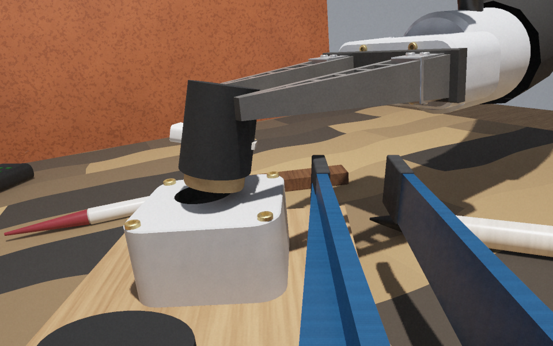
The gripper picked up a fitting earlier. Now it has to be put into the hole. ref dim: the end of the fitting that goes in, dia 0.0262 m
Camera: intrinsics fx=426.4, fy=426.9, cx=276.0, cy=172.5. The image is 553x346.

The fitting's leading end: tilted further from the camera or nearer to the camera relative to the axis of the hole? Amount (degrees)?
nearer, 4°

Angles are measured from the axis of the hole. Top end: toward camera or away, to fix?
toward

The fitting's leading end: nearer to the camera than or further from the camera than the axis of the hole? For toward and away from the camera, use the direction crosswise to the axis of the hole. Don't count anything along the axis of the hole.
nearer

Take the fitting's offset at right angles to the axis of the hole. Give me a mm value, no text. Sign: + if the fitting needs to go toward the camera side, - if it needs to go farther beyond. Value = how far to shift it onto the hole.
-8.1

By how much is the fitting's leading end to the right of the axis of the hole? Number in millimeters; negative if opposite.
5.0

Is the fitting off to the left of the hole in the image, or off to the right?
It's off to the right.

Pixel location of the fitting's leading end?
(213, 185)

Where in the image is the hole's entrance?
(203, 193)

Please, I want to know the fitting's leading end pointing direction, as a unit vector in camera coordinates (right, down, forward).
[-0.14, 0.97, 0.20]

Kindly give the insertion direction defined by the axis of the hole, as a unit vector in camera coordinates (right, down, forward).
[0.09, 0.95, 0.30]

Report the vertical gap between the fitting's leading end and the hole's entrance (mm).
5.7 mm

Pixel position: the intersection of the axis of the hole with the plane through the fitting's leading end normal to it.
(201, 181)

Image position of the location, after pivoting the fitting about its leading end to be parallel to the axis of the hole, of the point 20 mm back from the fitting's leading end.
(207, 140)

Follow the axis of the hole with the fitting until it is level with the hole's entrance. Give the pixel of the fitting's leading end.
(215, 197)

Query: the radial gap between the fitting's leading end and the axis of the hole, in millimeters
9.5 mm

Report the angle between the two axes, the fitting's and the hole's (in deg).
14°
